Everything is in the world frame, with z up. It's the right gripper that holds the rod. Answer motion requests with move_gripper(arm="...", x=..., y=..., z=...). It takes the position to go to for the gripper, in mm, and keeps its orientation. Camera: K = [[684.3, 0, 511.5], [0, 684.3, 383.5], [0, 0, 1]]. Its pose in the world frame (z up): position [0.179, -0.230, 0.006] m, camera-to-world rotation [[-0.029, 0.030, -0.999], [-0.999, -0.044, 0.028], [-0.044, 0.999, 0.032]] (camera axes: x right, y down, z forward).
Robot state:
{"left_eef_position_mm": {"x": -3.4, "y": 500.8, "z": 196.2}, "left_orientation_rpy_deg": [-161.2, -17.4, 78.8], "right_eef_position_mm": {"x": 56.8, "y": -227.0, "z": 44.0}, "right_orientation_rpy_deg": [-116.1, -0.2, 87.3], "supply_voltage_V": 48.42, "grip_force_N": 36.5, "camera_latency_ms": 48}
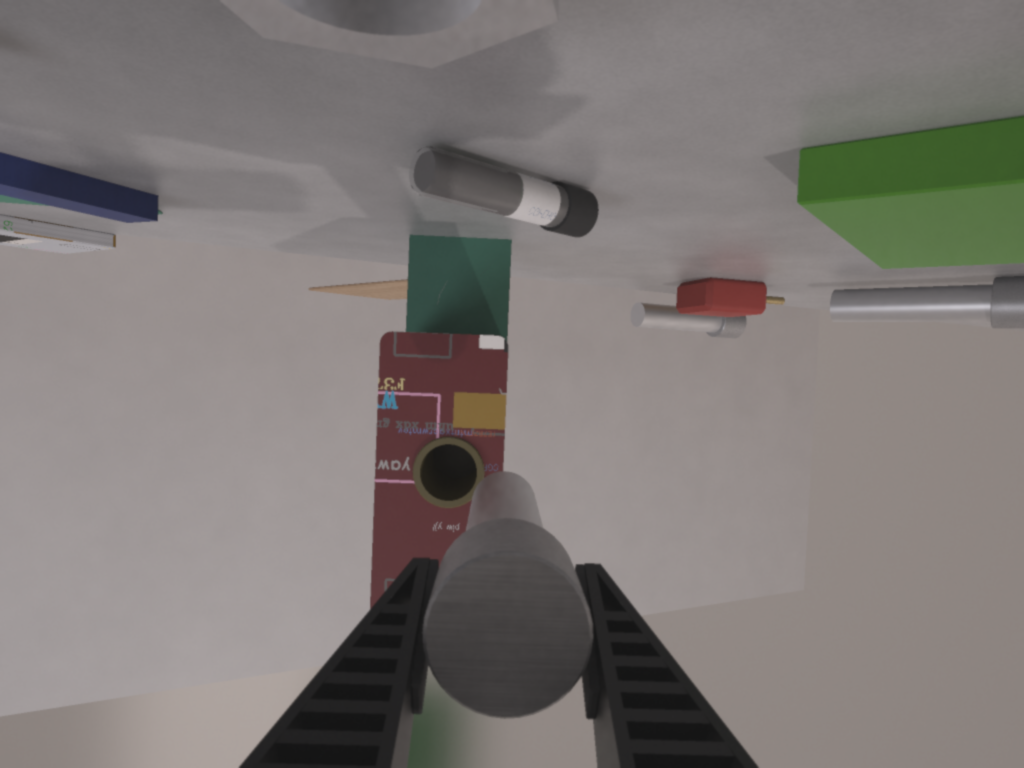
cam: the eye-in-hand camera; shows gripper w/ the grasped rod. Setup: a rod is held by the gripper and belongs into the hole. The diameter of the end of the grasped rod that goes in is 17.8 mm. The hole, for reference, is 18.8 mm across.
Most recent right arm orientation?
[-116.1, -0.2, 87.3]

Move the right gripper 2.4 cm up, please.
move_gripper(arm="right", x=56.8, y=-227.0, z=68.0)
